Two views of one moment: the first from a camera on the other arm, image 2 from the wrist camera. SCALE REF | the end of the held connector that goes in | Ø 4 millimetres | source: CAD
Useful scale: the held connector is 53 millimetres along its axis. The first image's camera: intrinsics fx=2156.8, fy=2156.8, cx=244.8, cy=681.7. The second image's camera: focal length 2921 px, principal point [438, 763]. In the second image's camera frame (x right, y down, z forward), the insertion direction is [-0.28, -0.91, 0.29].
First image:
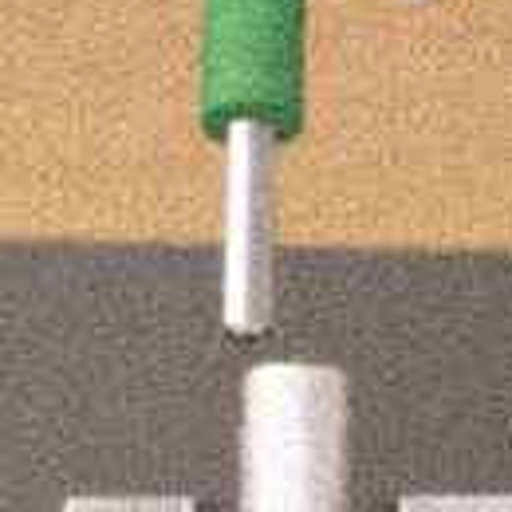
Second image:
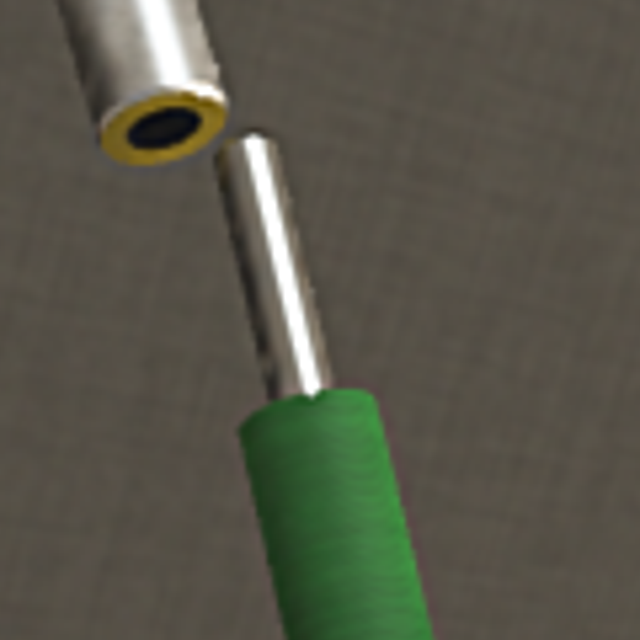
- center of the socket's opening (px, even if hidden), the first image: [295, 376]
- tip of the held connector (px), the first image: [247, 338]
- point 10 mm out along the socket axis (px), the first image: [295, 253]
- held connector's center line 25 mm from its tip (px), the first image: [253, 45]
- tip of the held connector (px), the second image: [242, 145]
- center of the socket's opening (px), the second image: [163, 128]
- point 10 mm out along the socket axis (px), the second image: [206, 271]
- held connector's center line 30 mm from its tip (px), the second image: [351, 608]
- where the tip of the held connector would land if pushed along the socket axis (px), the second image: [232, 112]
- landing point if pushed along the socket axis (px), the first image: [247, 368]

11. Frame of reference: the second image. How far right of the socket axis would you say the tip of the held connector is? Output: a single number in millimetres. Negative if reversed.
4

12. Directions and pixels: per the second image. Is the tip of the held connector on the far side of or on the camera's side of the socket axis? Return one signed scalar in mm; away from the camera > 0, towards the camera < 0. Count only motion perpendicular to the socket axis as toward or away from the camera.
1

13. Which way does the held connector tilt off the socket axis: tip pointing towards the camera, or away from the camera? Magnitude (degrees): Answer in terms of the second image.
towards, 3 degrees

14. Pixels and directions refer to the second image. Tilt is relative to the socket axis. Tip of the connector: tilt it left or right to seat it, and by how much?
Left by 4°

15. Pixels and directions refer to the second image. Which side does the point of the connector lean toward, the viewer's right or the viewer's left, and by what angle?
The viewer's right, 4°

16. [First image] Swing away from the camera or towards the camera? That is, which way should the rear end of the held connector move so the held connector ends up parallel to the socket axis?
towards

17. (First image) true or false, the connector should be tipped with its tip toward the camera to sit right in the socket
false

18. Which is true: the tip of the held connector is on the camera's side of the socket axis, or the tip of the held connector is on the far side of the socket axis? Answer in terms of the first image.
camera's side
